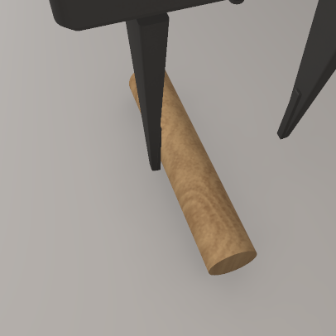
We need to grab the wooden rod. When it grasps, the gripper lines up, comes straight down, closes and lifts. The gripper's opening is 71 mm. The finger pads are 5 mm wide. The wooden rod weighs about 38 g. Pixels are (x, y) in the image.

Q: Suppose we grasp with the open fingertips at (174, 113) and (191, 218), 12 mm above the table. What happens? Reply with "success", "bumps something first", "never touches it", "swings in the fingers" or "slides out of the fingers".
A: bumps something first
